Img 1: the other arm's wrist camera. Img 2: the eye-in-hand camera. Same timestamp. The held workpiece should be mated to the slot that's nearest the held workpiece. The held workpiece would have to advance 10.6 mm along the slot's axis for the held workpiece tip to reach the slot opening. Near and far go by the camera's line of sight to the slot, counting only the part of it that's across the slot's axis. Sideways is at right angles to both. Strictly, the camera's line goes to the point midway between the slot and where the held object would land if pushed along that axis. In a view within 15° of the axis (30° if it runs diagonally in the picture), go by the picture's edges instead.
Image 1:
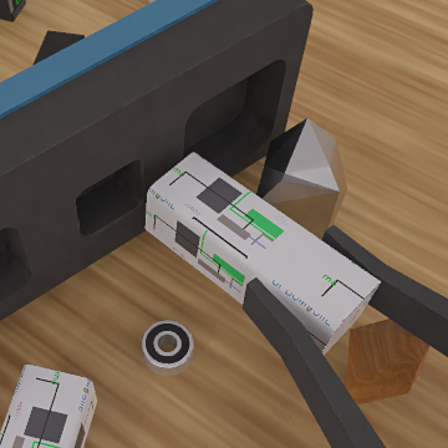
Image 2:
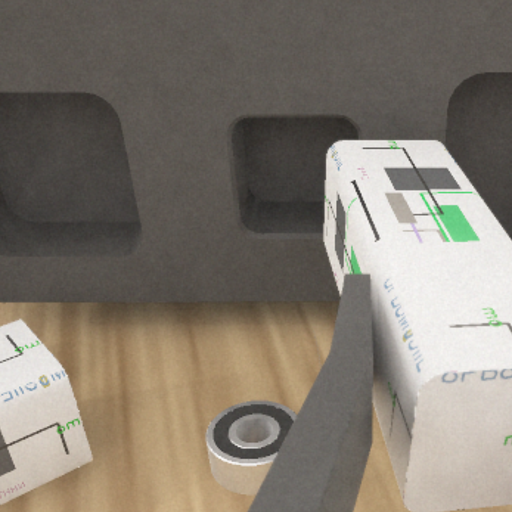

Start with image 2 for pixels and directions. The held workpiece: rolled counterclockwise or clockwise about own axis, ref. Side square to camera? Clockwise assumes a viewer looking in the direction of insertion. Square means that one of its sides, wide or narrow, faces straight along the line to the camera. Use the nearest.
Clockwise
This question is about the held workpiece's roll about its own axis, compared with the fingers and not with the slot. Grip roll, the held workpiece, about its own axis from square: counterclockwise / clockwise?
Clockwise
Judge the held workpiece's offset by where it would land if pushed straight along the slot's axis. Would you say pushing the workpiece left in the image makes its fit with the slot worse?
No
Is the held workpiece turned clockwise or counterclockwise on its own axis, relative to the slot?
Clockwise
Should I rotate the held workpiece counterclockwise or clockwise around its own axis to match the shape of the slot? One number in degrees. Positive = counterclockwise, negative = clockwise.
4
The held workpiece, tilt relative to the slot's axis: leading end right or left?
Left
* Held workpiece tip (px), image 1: x=170, y=192
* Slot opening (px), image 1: x=111, y=201
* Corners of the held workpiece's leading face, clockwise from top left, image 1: x=147, y=188, x=196, y=148, x=190, y=195, x=144, y=233
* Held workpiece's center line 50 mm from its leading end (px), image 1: x=268, y=264
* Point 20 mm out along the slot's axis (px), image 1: x=140, y=234
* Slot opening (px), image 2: x=297, y=179
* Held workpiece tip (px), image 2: x=383, y=197
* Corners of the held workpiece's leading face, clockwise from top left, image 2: x=327, y=140, x=448, y=139, x=434, y=248, x=323, y=252
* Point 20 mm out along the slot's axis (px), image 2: x=291, y=216
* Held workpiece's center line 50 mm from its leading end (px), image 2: x=439, y=313
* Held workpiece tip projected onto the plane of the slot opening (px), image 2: x=382, y=179
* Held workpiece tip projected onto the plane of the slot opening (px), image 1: x=154, y=175
